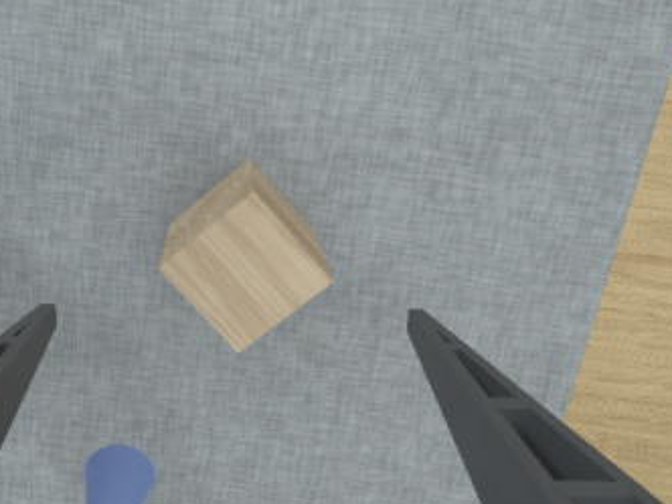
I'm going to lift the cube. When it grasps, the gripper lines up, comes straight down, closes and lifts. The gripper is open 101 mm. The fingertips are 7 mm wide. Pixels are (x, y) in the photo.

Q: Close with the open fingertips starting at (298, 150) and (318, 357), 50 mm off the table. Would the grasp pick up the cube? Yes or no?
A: No
